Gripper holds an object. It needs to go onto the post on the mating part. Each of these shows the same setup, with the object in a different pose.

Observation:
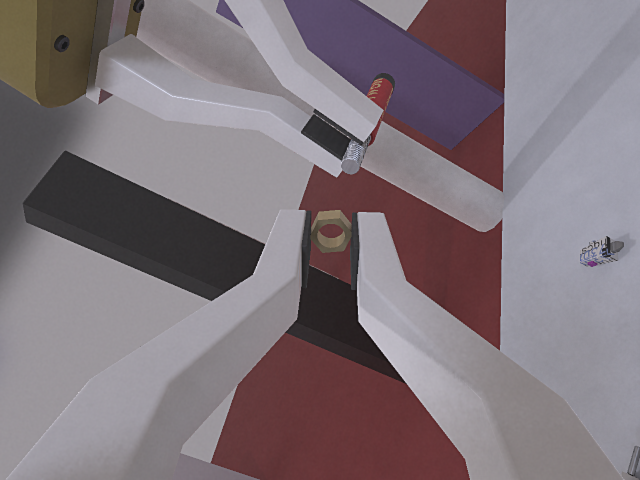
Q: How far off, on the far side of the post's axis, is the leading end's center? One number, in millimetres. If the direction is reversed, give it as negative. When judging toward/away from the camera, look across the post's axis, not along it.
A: 0.6
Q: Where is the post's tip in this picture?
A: (349, 166)
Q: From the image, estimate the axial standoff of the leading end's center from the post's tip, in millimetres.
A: 26.6 mm

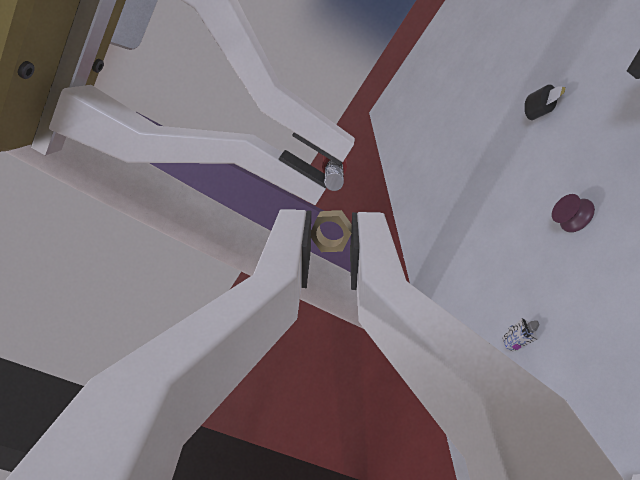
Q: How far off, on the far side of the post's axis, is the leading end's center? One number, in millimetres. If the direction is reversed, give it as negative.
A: 5.6
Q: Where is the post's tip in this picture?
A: (334, 182)
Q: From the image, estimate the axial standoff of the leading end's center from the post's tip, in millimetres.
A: 23.6 mm

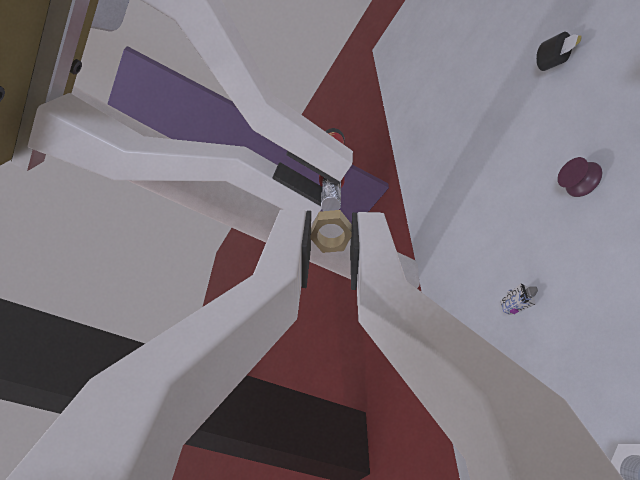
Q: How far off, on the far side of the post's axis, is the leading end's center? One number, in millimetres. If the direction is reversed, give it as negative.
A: -1.3
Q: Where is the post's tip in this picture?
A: (330, 205)
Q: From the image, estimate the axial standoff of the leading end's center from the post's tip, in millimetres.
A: 14.4 mm

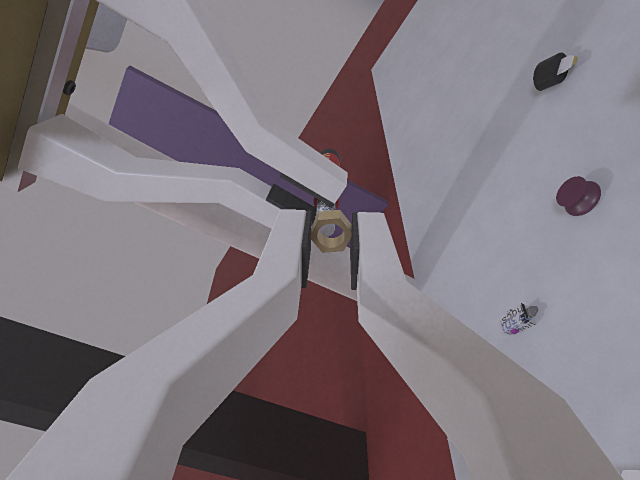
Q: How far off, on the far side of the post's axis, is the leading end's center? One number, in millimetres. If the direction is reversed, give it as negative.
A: -5.4
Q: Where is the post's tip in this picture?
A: (324, 228)
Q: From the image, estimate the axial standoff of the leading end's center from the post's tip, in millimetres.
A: 9.0 mm

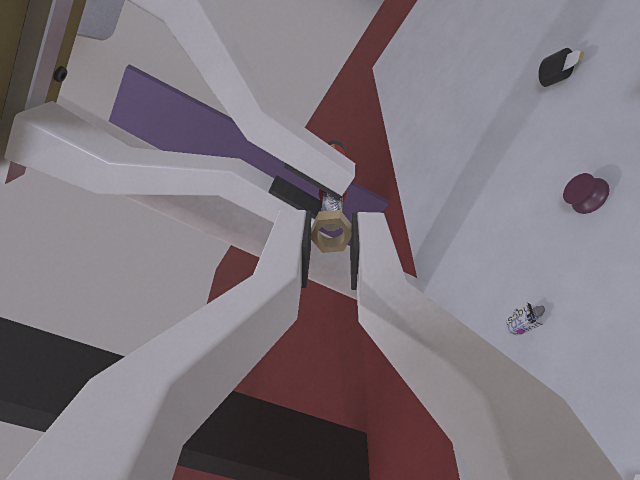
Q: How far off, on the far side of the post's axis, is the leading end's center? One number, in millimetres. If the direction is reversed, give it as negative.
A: 0.0
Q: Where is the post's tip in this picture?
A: (331, 222)
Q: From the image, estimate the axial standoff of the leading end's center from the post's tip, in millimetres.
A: 2.6 mm

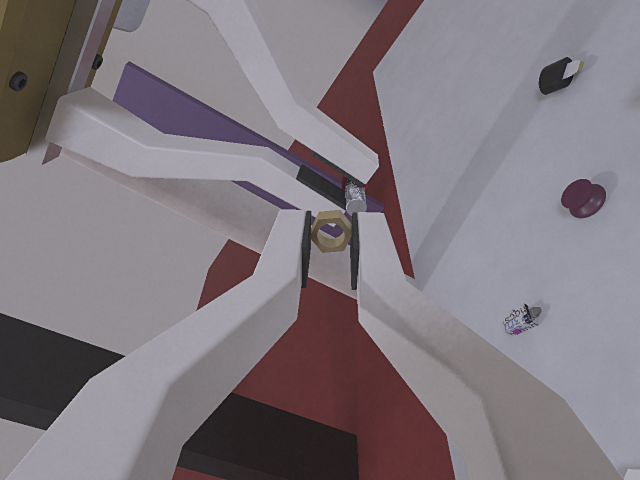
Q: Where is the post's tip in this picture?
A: (356, 208)
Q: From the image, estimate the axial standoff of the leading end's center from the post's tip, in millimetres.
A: 11.2 mm

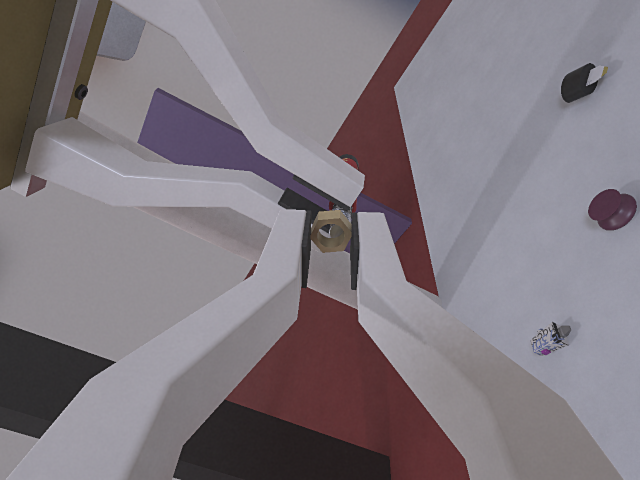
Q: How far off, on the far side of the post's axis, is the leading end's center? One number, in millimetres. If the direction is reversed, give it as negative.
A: -2.2
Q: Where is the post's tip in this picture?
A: (339, 233)
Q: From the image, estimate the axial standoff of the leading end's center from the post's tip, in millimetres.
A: 1.1 mm

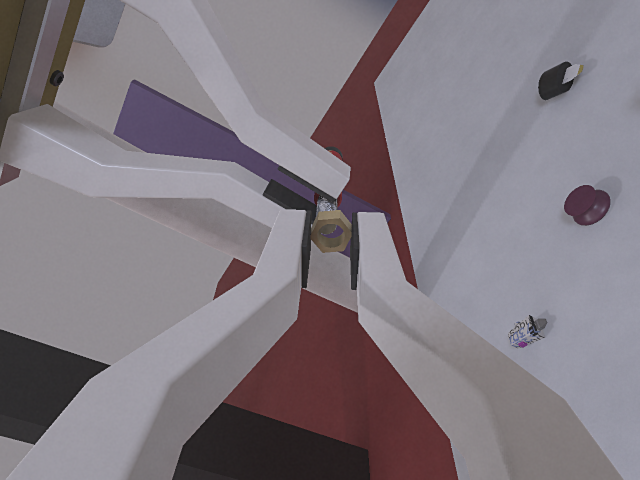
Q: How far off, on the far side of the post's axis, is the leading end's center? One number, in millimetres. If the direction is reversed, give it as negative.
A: 0.0
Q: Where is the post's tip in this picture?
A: (325, 225)
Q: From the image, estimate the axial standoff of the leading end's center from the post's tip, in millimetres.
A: 0.7 mm
